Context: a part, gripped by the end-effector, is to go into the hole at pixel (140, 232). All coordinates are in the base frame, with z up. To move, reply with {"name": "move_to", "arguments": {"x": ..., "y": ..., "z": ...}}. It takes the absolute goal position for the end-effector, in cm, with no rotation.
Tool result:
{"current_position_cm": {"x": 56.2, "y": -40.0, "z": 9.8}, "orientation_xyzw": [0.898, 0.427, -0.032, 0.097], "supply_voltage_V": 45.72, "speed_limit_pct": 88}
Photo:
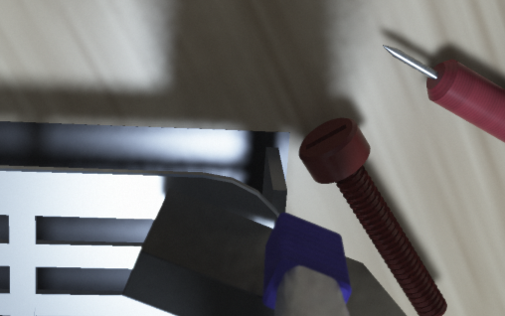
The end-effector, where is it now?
{"x": 56.2, "y": -40.0, "z": 9.8}
